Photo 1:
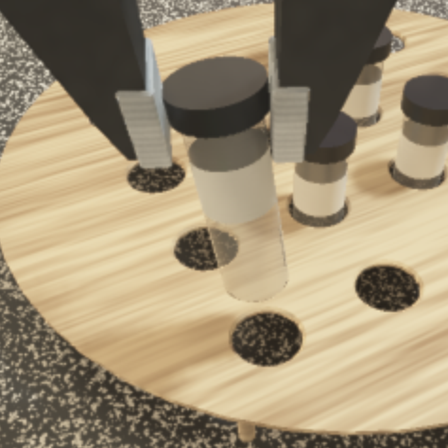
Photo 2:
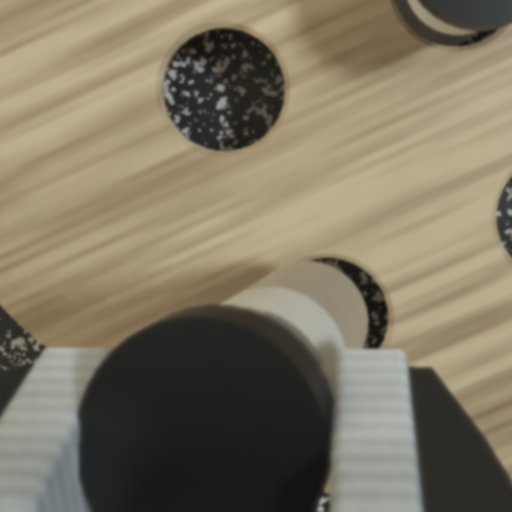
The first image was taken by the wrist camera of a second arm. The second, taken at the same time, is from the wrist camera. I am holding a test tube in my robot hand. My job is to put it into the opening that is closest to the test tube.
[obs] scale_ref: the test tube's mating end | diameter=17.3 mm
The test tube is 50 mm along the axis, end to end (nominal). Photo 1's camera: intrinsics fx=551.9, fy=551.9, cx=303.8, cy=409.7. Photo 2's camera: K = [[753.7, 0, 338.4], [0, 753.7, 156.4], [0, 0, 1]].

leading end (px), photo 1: x=256, y=281
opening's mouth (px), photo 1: x=267, y=335
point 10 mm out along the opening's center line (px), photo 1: x=266, y=312
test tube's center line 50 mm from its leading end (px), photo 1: x=214, y=83
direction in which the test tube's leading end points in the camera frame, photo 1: [0.09, 0.57, 0.82]
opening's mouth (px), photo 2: x=327, y=319
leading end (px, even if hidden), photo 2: x=309, y=320
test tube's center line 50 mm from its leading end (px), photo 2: x=199, y=447
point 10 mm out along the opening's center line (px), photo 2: x=325, y=336
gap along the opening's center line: 17.2 mm
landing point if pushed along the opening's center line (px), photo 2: x=315, y=292
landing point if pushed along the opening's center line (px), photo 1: x=259, y=324
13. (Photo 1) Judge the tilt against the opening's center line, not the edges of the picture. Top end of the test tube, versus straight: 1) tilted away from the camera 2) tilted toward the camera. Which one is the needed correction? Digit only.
2
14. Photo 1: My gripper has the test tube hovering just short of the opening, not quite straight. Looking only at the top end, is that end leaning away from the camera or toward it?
Away from the camera.
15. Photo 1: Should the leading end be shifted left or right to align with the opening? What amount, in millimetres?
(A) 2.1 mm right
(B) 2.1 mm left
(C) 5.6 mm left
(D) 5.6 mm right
A
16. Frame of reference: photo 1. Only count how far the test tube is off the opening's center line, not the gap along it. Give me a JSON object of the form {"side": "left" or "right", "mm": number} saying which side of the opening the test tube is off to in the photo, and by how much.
{"side": "left", "mm": 2.1}
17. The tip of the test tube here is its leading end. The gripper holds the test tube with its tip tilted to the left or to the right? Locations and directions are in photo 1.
The tip is tilted to the right.
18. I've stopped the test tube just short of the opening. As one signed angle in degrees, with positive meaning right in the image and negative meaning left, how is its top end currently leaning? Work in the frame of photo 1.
-7°
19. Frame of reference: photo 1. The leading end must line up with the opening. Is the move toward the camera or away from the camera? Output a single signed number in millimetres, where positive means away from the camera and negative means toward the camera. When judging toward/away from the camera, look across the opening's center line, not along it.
-4.5
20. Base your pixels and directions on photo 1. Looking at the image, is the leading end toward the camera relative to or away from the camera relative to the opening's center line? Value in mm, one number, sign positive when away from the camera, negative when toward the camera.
4.5
